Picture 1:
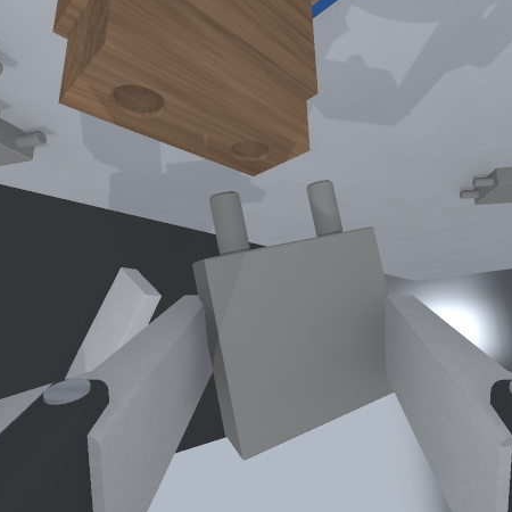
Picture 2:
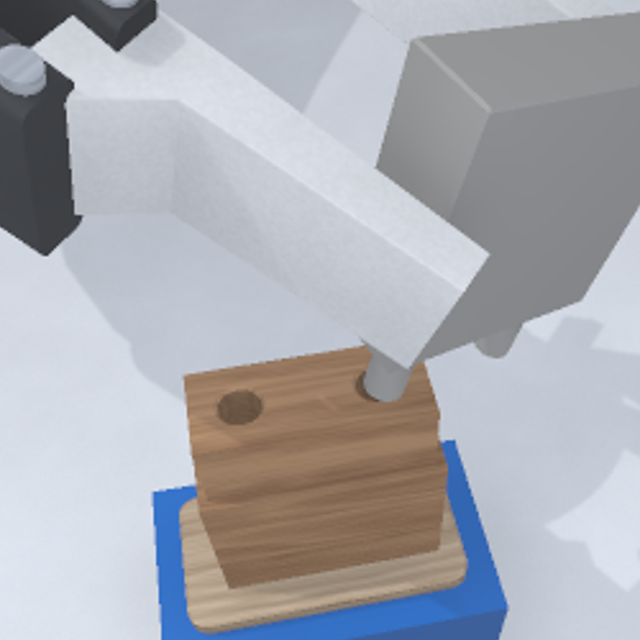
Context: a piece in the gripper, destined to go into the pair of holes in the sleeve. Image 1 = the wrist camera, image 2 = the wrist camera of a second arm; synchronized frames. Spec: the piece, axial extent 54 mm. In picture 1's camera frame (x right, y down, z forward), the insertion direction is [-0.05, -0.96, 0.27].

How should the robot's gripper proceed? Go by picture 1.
Tilt the piece's rear end 11° left and 11° to the near side, pivoting on its tip. Turn it 25° clockwise, as seen from its rear end. Move the piece 16 mm left and 18 mm to the near side. Then slide it straight in.
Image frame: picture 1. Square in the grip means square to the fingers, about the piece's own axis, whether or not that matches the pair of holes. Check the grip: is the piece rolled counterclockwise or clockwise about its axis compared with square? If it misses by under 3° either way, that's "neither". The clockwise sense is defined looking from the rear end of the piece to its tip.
clockwise
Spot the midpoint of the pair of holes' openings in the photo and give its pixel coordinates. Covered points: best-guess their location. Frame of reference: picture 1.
(201, 130)
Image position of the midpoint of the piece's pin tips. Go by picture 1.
(274, 188)
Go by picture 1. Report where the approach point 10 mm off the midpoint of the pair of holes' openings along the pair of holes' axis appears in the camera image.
(200, 176)
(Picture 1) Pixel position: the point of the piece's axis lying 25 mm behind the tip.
(295, 288)
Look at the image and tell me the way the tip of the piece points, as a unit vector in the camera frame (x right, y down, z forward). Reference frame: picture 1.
[-0.20, -0.98, 0.06]
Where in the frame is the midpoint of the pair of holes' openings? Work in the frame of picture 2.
(308, 393)
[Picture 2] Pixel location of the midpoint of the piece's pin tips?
(438, 366)
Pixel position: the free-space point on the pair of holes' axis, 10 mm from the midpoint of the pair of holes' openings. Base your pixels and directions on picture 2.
(303, 355)
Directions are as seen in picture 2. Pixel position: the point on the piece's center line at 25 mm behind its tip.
(491, 251)
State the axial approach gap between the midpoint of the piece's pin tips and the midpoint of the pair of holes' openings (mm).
5
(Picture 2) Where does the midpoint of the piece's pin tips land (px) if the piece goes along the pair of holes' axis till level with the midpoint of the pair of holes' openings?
(437, 385)
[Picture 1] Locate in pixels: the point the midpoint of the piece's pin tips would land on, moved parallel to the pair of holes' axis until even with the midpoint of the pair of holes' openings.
(273, 169)
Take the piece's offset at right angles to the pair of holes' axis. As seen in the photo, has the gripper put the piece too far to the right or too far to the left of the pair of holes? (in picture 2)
It has put it too far to the right.
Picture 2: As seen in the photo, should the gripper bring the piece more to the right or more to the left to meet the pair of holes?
It should bring it more to the left.
